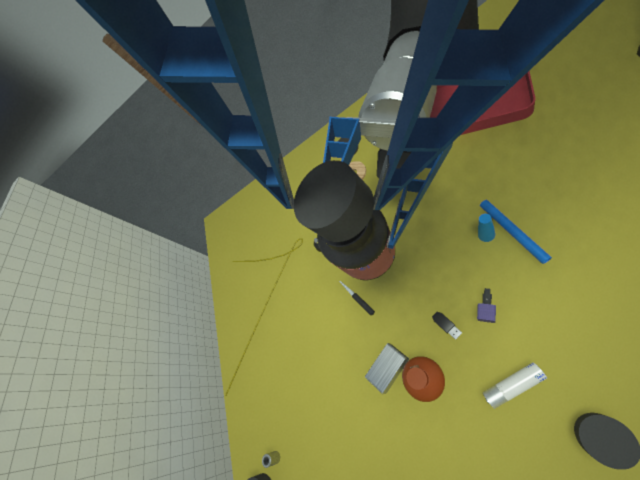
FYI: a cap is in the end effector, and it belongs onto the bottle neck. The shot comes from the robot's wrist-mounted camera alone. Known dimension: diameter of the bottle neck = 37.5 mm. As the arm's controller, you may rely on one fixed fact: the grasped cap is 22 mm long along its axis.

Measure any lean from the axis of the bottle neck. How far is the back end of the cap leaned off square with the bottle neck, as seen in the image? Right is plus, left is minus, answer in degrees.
-14.9°
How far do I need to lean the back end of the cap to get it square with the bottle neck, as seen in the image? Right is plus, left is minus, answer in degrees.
14.9°
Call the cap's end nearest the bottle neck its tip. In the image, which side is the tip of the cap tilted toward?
Right
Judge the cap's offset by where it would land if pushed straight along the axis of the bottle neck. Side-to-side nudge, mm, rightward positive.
-6.4 mm
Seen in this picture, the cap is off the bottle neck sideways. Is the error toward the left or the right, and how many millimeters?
Toward the right, 6.4 mm
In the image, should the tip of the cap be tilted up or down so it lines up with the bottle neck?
up
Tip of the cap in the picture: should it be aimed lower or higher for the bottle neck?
higher
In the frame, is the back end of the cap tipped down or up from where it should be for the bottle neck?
up
